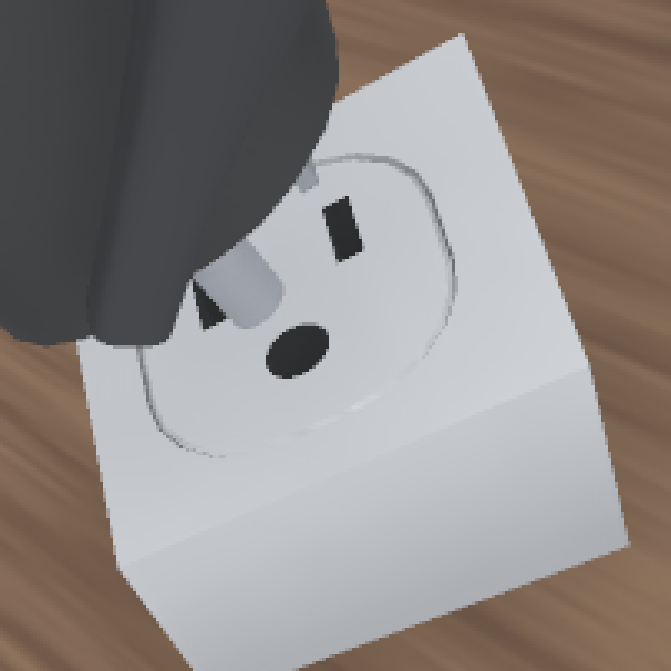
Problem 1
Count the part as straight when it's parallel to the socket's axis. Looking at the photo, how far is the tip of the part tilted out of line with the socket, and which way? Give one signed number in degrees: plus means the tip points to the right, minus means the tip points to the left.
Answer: 10°
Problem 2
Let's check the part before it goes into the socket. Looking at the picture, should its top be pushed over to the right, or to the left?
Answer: Right
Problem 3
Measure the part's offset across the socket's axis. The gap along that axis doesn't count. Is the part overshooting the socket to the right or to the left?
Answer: left
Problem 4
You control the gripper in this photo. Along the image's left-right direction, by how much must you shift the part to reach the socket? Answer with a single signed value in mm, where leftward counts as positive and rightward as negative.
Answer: -1.0 mm
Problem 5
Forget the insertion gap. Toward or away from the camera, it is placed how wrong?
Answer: Too much toward the camera
